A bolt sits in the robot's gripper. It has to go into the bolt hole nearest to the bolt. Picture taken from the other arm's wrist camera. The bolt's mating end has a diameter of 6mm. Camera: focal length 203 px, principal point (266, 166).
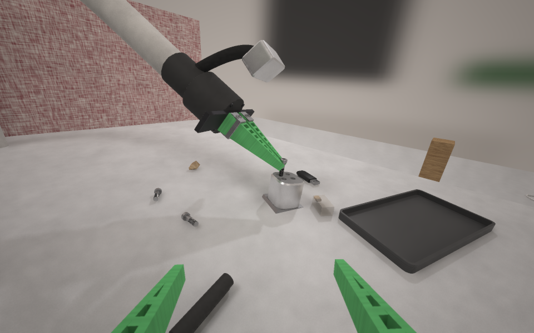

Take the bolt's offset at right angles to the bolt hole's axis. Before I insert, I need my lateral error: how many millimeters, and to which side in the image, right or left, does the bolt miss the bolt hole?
4.4 mm, left

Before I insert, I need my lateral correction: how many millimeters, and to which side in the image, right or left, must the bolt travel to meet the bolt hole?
4.4 mm, right

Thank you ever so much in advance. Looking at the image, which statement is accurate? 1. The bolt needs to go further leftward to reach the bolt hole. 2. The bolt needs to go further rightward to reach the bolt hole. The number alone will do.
2
